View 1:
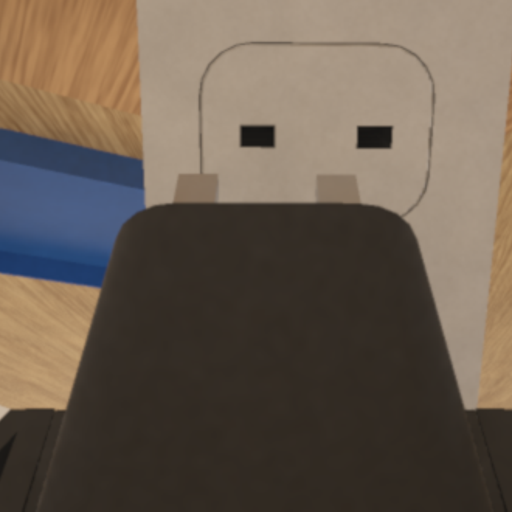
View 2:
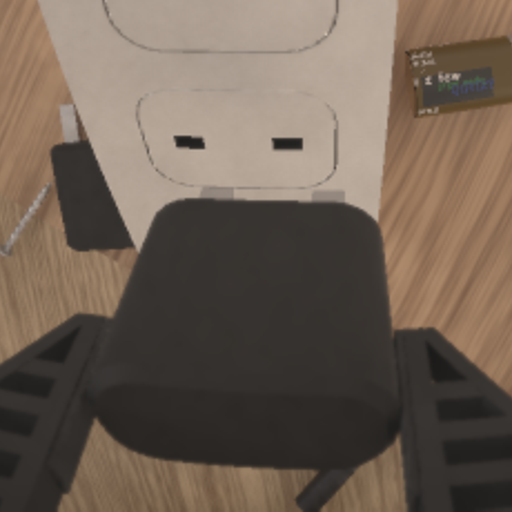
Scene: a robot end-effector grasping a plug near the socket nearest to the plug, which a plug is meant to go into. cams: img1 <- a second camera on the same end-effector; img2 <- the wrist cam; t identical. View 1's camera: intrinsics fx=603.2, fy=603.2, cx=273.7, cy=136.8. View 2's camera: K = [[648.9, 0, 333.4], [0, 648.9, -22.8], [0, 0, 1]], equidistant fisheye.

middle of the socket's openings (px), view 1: (316, 136)
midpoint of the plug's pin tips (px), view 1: (267, 181)
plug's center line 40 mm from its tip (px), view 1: (266, 417)
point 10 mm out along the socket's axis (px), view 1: (320, 150)
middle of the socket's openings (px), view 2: (238, 143)
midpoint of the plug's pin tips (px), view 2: (273, 196)
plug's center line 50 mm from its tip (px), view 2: (245, 390)
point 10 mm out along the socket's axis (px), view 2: (233, 180)
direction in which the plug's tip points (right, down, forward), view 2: [0.00, -0.25, 0.97]
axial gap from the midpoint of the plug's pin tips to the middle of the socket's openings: 16.5 mm
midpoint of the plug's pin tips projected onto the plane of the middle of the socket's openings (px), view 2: (277, 133)
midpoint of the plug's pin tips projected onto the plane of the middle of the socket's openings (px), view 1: (268, 155)

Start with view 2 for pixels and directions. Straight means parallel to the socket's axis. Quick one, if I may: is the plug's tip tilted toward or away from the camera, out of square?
Away

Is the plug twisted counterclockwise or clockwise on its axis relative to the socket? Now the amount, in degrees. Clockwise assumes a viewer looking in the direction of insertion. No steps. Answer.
0°

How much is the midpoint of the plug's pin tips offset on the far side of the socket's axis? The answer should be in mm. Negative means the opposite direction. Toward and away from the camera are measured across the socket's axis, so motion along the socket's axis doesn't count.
-4.9

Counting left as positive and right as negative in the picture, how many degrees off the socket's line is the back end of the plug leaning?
3°

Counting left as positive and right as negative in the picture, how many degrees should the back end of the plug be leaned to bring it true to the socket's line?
-3°
